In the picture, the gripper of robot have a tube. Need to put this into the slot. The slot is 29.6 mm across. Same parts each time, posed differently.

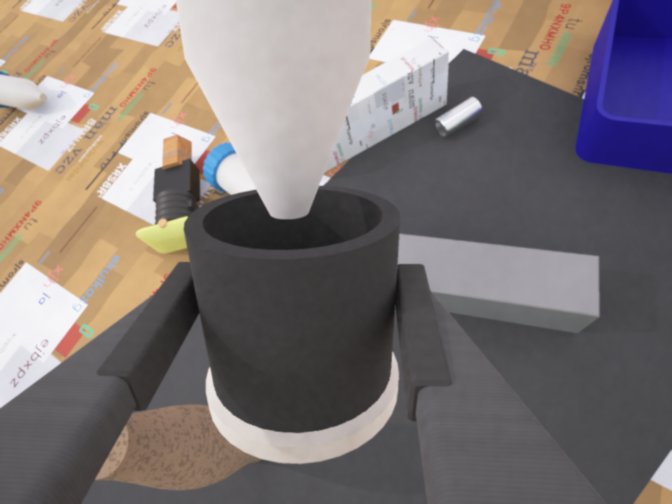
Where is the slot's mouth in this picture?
(293, 213)
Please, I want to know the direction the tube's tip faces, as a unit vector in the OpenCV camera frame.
[0.01, 0.90, 0.43]

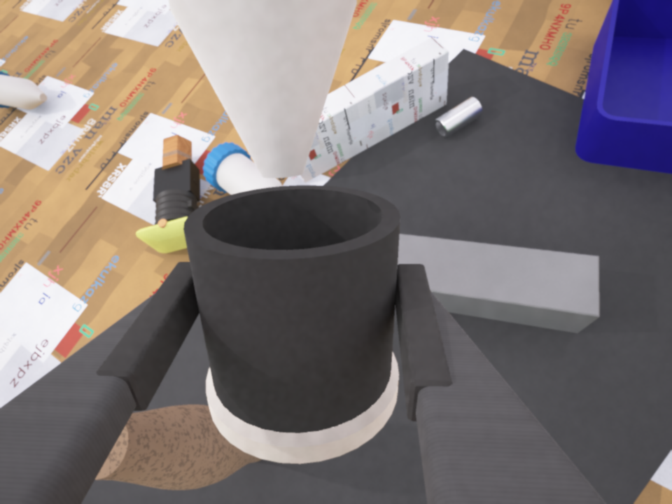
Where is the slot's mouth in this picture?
(293, 213)
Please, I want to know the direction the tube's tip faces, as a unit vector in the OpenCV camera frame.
[0.06, 0.95, 0.32]

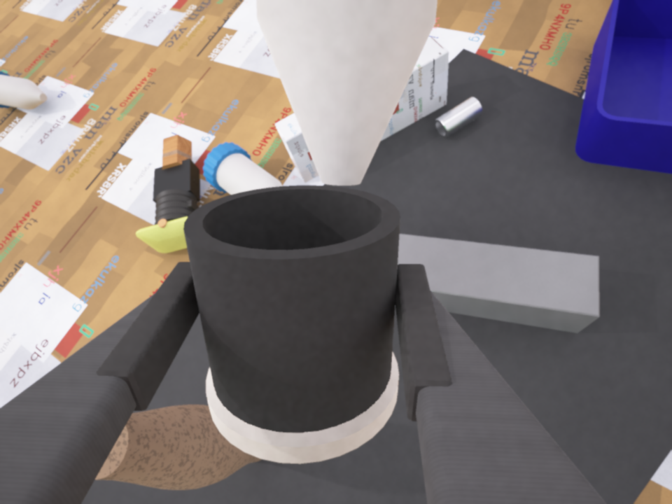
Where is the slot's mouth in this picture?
(293, 213)
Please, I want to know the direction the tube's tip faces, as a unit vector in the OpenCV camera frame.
[-0.02, 0.95, 0.32]

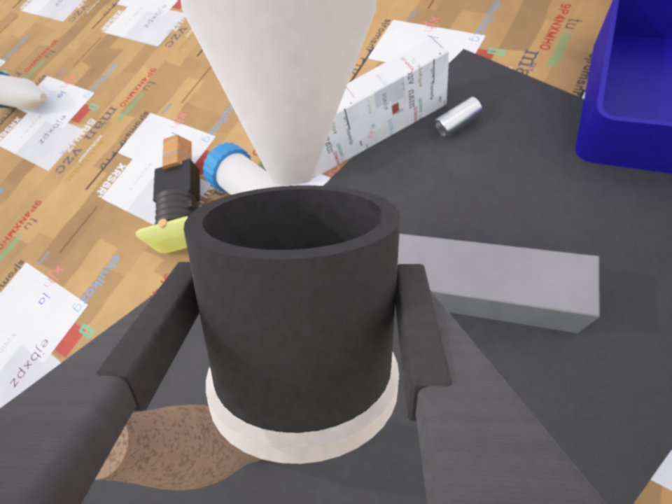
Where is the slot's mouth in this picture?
(293, 213)
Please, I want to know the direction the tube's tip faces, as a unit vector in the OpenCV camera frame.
[0.02, 0.90, 0.43]

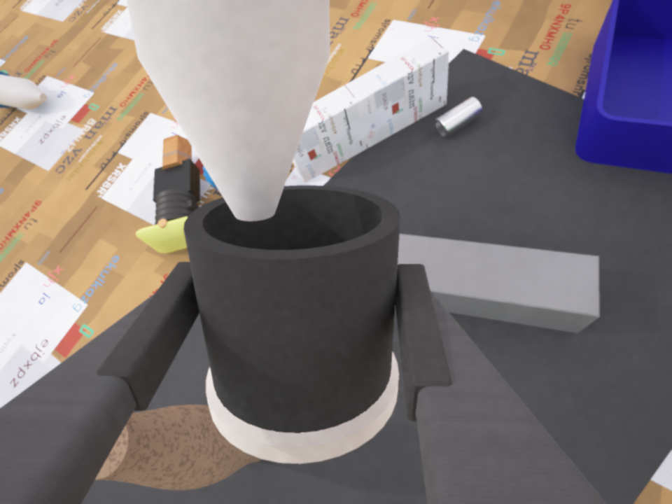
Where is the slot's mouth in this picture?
(293, 213)
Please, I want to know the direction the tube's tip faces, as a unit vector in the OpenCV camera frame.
[0.02, 0.90, 0.43]

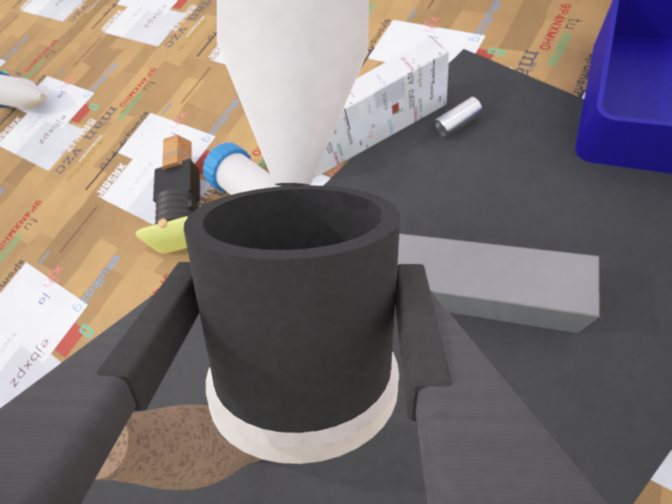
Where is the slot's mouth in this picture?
(293, 213)
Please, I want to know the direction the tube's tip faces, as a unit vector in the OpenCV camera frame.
[-0.02, 1.00, 0.07]

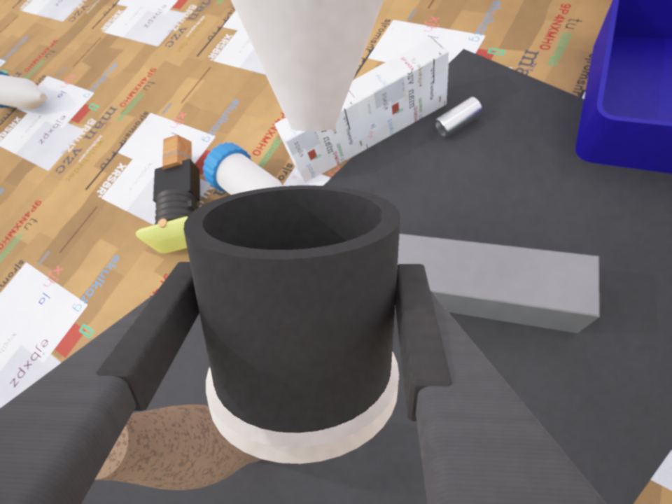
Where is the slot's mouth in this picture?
(293, 213)
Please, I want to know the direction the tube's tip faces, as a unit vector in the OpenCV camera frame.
[0.02, 0.90, 0.43]

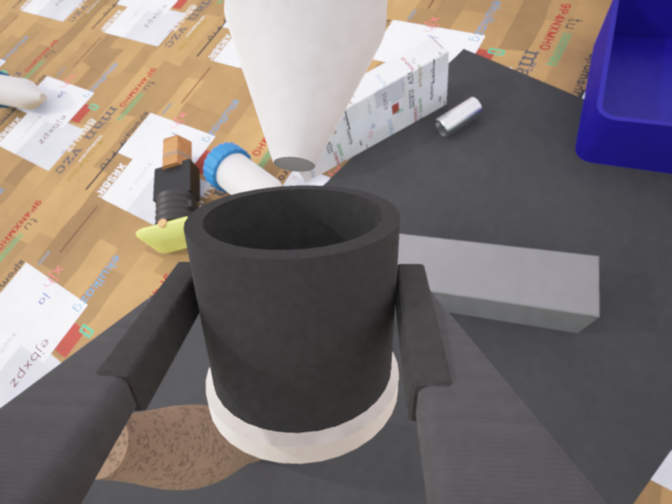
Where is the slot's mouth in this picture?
(293, 213)
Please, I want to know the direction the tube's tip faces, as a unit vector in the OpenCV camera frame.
[-0.07, 0.99, -0.13]
